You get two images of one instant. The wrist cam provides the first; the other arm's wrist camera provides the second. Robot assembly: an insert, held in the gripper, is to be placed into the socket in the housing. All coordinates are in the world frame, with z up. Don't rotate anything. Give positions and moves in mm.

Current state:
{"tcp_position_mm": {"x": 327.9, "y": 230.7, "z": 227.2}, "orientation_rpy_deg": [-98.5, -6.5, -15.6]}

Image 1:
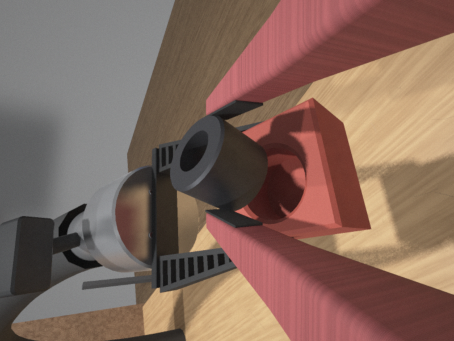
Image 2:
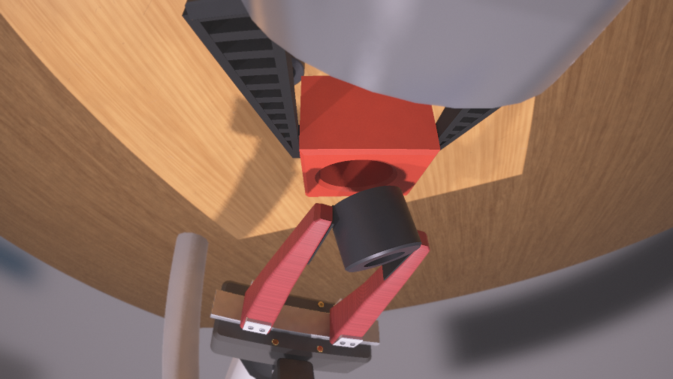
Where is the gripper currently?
{"x": 327.9, "y": 230.7, "z": 227.2}
